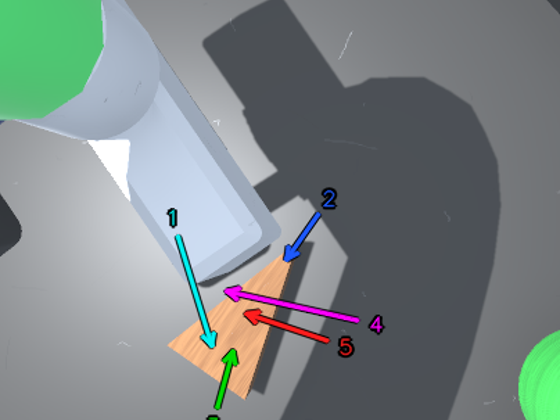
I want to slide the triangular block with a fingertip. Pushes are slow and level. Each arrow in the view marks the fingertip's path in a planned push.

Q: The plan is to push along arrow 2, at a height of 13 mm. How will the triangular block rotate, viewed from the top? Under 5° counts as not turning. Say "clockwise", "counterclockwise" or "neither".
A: neither

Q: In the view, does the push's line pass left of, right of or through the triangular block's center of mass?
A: Through it

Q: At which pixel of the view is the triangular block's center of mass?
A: [240, 325]

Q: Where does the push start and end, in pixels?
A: From [318, 214] to [286, 259]
